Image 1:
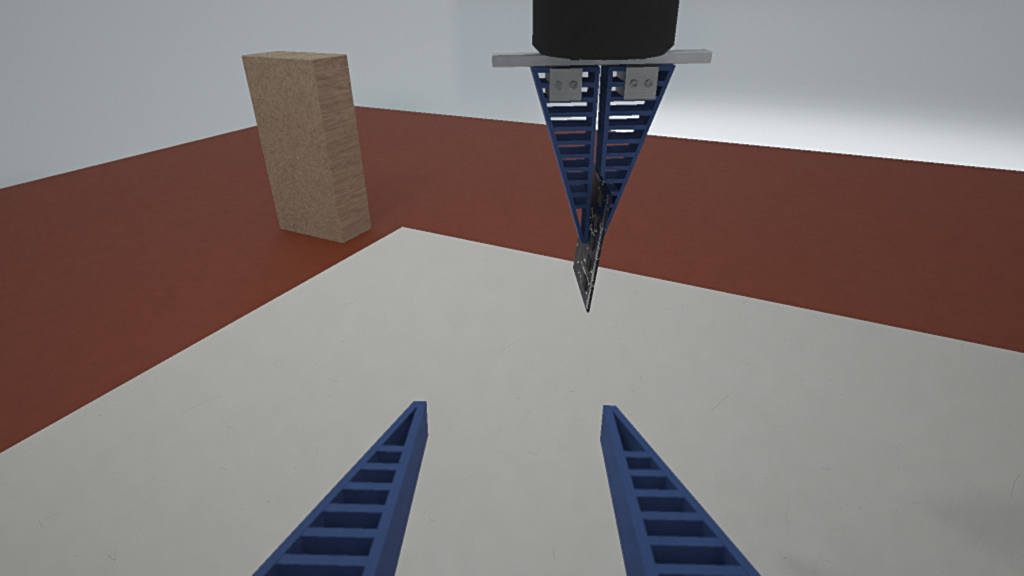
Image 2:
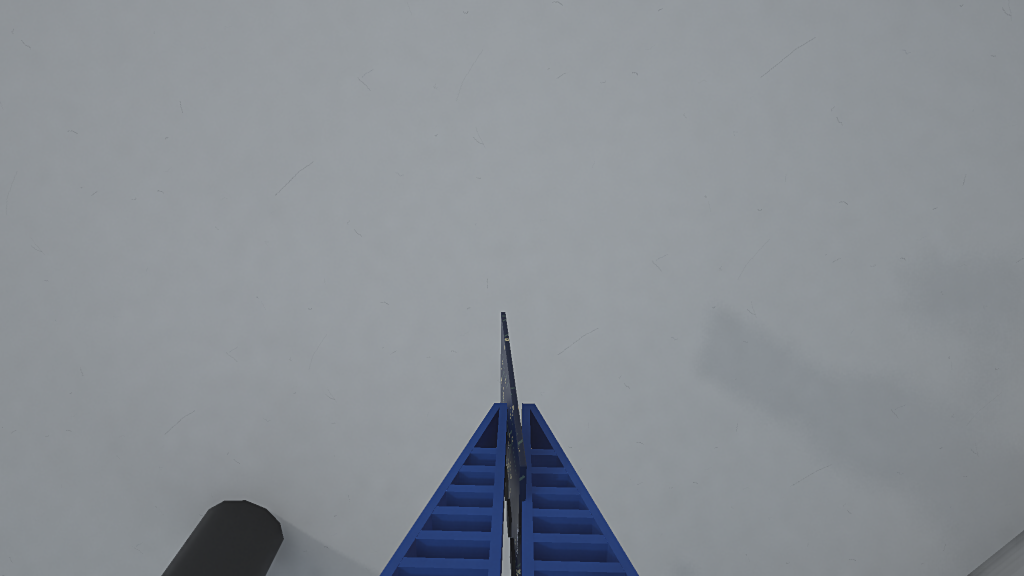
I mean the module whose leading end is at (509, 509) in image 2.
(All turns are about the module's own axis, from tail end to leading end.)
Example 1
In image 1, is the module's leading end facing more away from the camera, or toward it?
toward

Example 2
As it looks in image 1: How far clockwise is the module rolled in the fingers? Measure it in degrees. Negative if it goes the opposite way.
+5

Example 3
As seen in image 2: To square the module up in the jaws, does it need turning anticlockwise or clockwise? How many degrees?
clockwise, 5 deg

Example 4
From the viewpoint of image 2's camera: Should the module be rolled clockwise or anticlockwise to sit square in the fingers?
clockwise

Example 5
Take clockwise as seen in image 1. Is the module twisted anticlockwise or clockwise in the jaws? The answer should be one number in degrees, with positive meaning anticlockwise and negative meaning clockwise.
-5
